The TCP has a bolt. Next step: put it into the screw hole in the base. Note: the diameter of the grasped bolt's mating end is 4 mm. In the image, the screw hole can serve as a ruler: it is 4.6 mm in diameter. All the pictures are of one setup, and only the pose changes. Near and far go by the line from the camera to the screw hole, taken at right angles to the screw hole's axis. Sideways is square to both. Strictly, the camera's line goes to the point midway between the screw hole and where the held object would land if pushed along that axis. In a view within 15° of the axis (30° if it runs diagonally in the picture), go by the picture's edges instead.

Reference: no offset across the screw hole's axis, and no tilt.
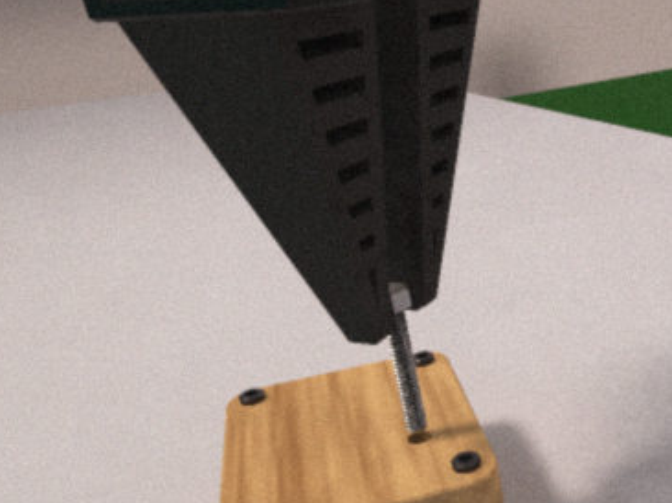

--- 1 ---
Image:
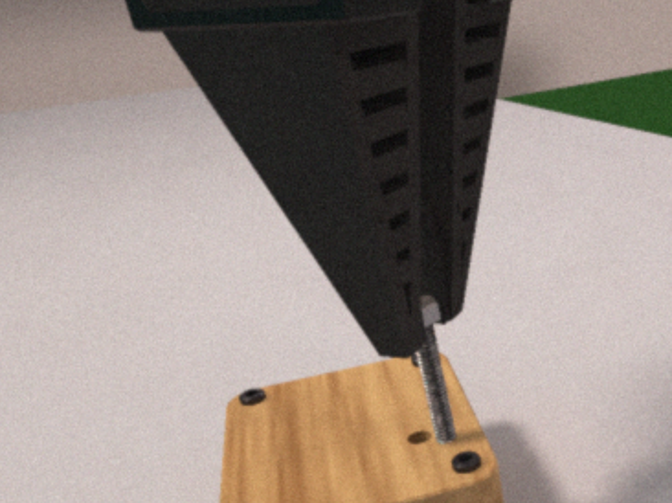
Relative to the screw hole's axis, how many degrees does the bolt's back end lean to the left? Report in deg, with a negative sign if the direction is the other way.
1.3
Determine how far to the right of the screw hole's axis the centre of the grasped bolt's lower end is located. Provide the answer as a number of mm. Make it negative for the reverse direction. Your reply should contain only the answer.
4.9
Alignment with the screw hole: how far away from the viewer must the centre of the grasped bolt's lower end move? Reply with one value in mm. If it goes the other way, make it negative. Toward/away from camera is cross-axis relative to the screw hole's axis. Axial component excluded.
3.0

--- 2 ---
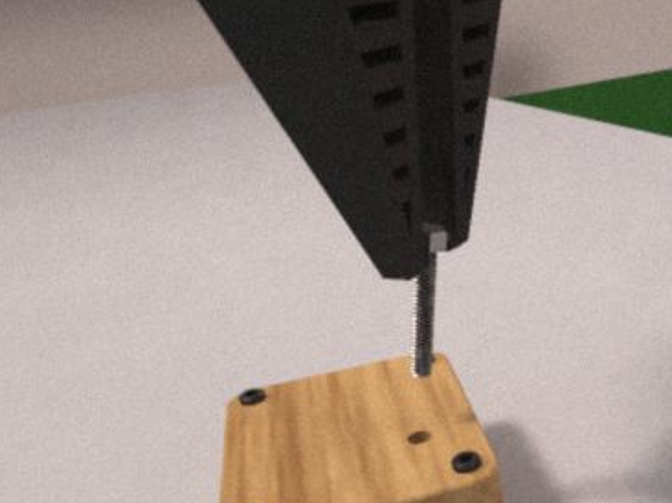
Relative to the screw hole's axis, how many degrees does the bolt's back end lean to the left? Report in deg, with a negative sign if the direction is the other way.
-11.7
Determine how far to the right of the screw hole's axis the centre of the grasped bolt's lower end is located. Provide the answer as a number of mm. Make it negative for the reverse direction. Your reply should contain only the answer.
2.7
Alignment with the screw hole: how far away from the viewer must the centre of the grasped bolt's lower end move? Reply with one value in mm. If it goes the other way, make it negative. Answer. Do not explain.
-3.9

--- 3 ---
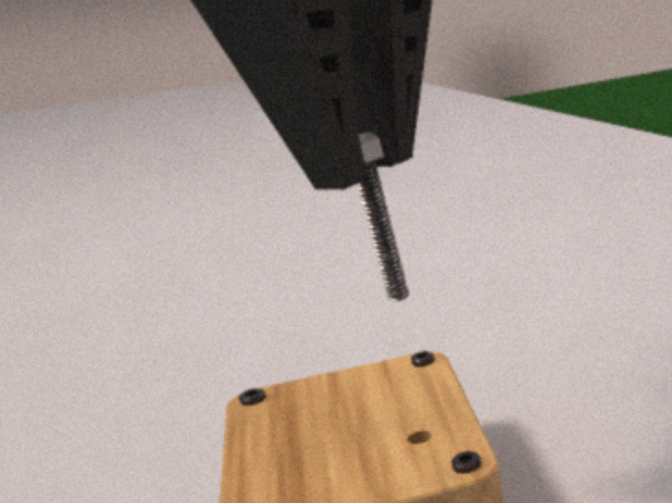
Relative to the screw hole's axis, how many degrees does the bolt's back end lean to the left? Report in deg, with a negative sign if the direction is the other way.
2.9
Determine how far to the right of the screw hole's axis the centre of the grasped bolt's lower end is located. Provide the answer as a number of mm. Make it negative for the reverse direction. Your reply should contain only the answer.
1.5
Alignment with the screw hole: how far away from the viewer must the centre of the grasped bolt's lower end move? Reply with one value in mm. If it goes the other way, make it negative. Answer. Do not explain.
-3.3

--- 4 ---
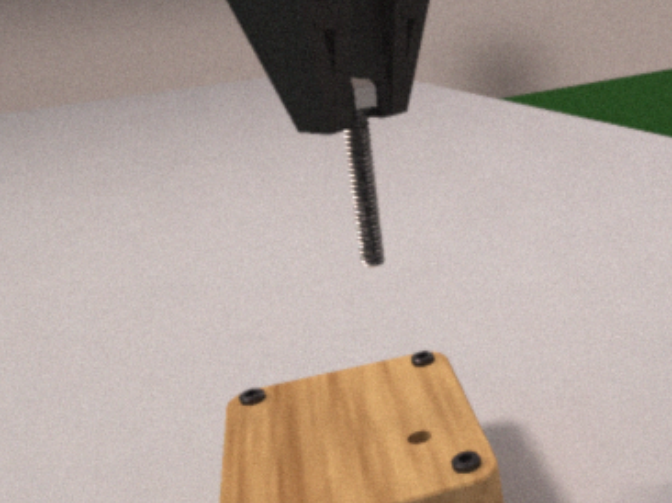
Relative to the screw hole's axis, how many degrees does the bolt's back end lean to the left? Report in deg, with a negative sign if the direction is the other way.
-4.8
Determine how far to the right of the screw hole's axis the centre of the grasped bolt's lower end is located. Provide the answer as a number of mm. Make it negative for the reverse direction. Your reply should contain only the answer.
-1.6
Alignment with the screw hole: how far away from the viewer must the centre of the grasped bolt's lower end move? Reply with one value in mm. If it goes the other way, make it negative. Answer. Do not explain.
3.7

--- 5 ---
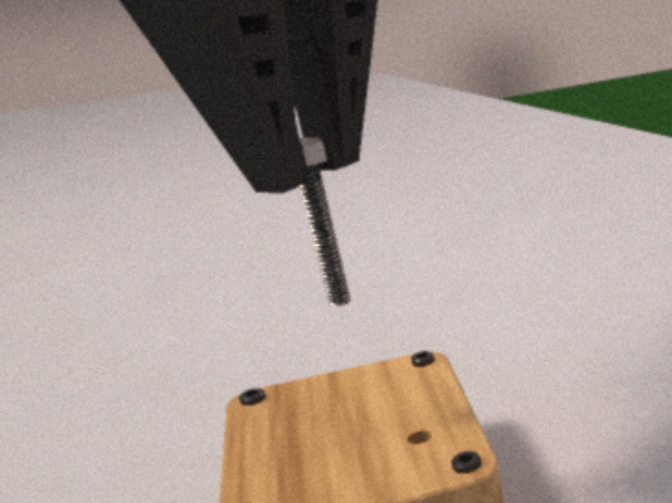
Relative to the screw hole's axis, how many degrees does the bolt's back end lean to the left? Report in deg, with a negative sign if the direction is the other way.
0.0
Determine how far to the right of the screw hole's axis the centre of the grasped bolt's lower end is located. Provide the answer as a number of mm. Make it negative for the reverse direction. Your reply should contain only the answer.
-8.4
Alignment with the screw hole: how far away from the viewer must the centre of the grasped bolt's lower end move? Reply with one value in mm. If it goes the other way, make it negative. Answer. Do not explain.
-6.0

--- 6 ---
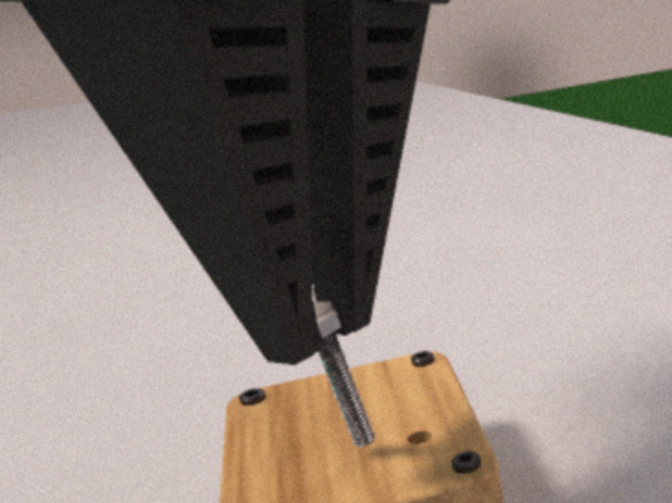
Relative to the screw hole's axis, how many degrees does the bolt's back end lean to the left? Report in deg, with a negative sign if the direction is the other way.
5.4
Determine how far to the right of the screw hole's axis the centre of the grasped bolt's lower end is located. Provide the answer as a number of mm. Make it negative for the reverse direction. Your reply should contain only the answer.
-9.6
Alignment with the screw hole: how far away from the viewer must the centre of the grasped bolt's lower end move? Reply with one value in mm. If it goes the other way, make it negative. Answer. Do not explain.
1.5

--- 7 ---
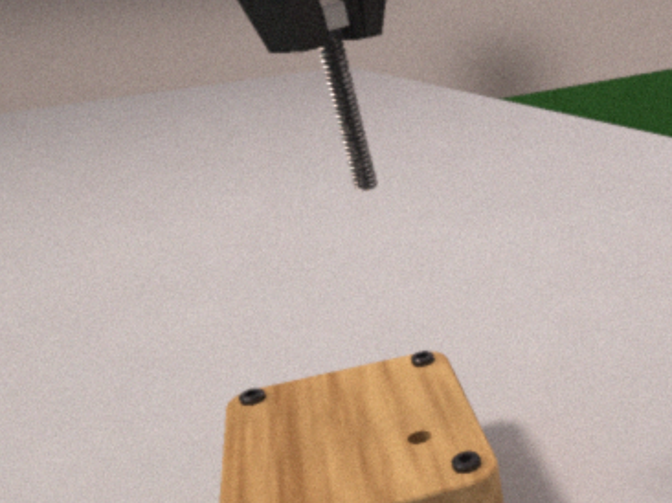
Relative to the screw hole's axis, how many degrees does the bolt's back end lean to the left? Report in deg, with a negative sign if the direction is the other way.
2.1
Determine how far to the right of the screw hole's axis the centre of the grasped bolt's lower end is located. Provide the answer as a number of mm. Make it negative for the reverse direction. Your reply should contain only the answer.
-0.1
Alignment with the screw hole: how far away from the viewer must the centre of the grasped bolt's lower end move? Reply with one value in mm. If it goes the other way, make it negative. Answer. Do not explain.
-3.4
